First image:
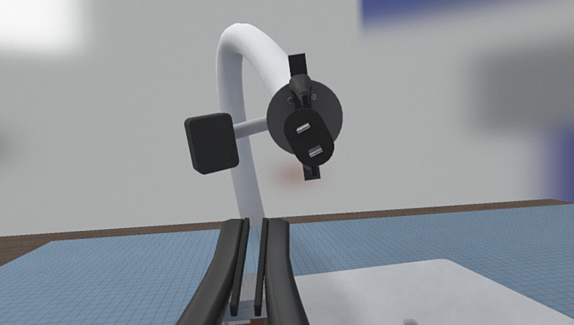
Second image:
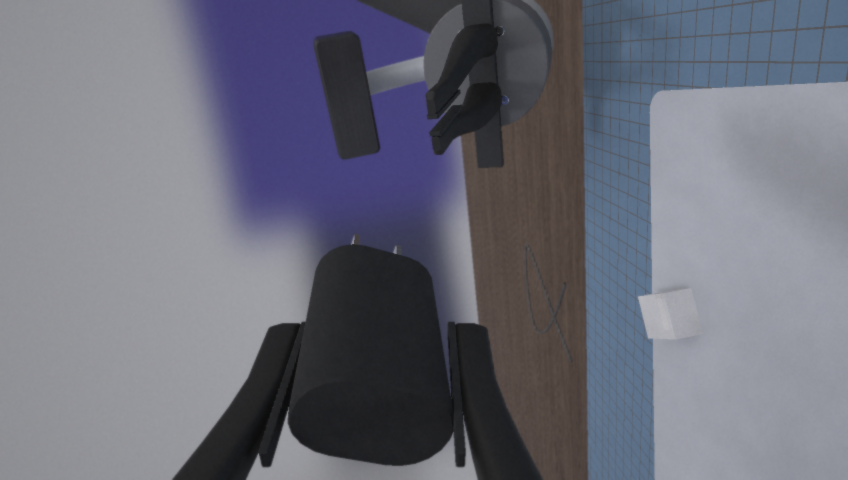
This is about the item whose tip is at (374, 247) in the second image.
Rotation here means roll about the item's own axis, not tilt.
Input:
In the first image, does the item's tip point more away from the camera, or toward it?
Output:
Toward
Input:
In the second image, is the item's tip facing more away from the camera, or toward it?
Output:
Away
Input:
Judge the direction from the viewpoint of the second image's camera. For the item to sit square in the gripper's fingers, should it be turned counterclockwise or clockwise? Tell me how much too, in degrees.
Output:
Counterclockwise, 20 degrees
